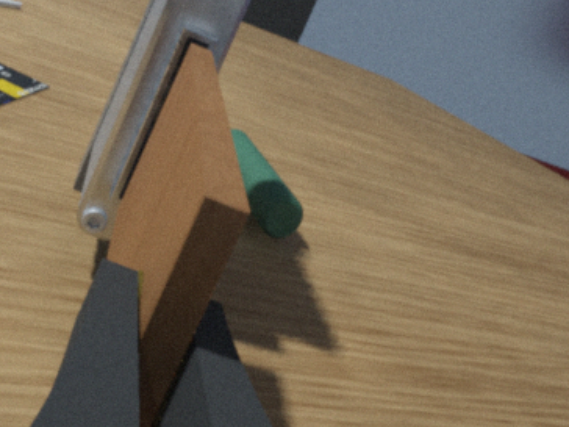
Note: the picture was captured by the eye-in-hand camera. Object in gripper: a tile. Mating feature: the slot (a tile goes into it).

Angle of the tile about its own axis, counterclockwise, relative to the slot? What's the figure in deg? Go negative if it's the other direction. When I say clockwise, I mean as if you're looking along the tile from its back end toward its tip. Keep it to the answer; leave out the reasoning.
0
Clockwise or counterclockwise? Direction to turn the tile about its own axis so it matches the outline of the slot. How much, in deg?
0°
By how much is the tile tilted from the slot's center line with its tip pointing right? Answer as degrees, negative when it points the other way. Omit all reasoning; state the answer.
2
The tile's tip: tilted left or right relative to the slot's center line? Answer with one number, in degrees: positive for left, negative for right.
-2
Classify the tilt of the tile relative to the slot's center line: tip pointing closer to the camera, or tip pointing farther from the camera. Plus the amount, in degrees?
1° farther
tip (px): [164, 131]
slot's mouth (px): [163, 122]
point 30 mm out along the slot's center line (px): [166, 163]
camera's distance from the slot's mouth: 18.3 cm
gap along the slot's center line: 0.8 cm
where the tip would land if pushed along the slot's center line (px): [163, 121]
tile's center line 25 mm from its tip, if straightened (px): [166, 168]
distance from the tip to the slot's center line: 0.0 cm
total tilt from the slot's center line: 3°
